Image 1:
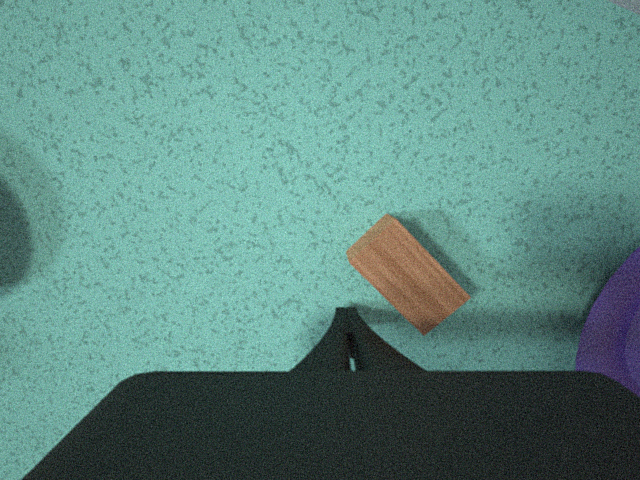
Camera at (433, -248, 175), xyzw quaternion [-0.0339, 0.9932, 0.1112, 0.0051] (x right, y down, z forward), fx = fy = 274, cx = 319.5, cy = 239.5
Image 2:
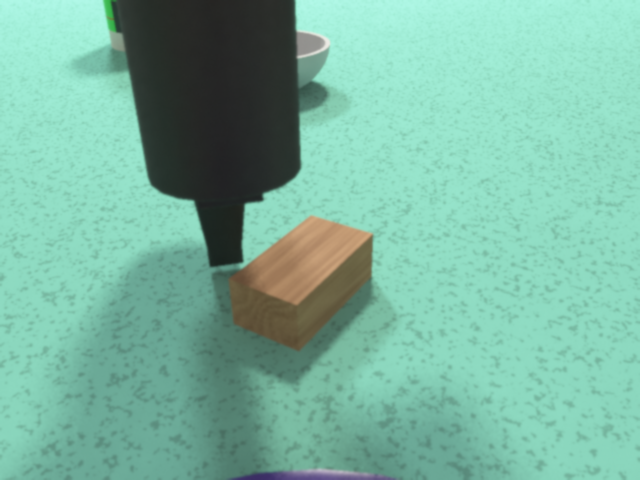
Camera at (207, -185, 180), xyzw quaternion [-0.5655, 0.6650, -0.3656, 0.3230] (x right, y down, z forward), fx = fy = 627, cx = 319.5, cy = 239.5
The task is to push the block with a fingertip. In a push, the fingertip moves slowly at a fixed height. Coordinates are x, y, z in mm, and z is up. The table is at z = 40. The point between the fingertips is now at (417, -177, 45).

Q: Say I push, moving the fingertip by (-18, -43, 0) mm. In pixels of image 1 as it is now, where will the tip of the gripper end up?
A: (390, 240)

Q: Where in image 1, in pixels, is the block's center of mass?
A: (404, 273)

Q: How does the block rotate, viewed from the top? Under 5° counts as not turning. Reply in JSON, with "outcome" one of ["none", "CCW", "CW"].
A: {"outcome": "CW"}

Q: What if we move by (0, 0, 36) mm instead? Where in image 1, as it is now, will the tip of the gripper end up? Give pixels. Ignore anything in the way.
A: (352, 364)
